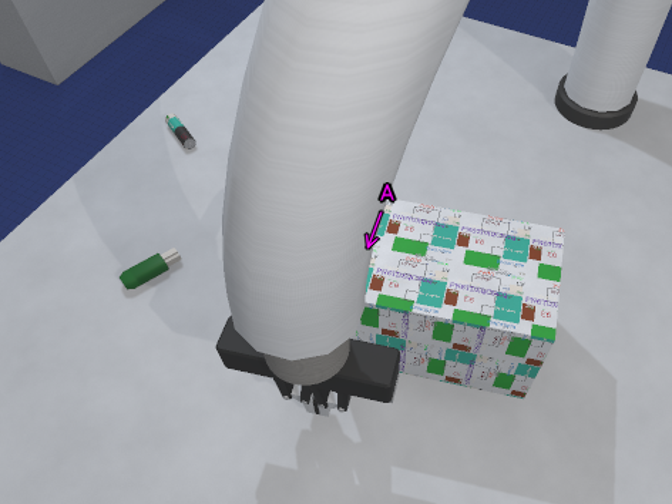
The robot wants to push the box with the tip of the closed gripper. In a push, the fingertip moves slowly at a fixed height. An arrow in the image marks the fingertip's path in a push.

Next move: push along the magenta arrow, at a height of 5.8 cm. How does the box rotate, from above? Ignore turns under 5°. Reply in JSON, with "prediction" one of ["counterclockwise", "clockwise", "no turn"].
{"prediction": "counterclockwise"}
